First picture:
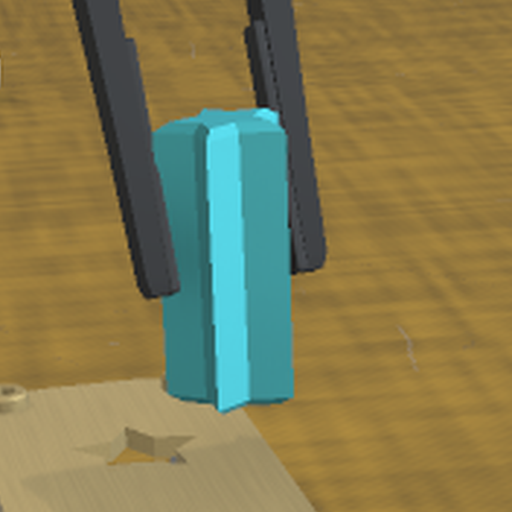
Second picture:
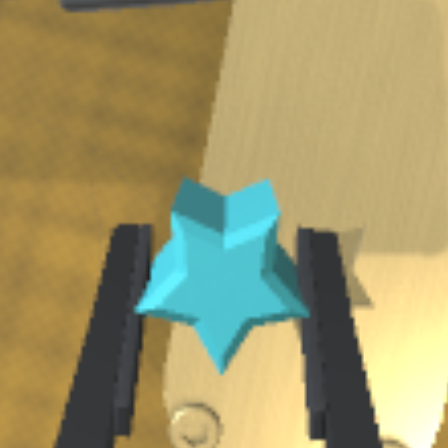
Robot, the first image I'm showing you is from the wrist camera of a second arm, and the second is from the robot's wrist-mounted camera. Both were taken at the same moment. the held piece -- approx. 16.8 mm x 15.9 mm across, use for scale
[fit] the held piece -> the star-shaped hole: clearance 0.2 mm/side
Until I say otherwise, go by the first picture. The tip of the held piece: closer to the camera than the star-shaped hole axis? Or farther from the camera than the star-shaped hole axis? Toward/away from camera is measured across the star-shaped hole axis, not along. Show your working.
Tip at x=235, y=397, star-shaped hole at x=138, y=449
Gap along the axis ≈ 7.1 mm
Pushed straight in, it lands at x=236, y=449
Its miss has a component of 3.7 px closer to the camera
Scale that way ≈ 2.64 px/mm
Offset = 3.7 / 2.64 = 1.4 mm
=> closer

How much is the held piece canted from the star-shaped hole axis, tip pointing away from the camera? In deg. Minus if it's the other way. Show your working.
If it were straight, the held piece would be seen about 71° from end-on
It's seen about 72° from end-on
Its rear end leans 72 - 71 = 1° farther from the camera, so its tip points closer to the camera
=> -1

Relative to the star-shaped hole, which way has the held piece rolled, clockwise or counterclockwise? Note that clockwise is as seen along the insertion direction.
counterclockwise

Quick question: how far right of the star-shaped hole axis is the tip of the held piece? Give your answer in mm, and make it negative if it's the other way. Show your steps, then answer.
Tip at x=235, y=397, star-shaped hole at x=138, y=449
Gap along the axis ≈ 7.1 mm
Pushed straight in, it lands at x=236, y=449
Its miss has a component of 98.4 px right
Scale that way ≈ 7.59 px/mm
Offset = 98.4 / 7.59 = 13.0 mm
=> +13.0
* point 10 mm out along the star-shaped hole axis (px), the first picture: x=135, y=376
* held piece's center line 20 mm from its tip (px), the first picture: x=228, y=244
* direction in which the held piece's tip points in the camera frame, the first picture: [0.08, 0.89, 0.45]
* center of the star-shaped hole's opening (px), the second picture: x=314, y=274
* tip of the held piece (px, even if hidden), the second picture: x=224, y=233
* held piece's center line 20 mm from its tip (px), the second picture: x=224, y=260
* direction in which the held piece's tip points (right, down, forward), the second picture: [-0.01, -0.12, 0.99]
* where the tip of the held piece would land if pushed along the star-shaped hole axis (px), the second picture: x=225, y=227

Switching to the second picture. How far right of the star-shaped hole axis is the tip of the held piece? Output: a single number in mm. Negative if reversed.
-11.5

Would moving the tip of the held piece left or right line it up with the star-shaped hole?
right
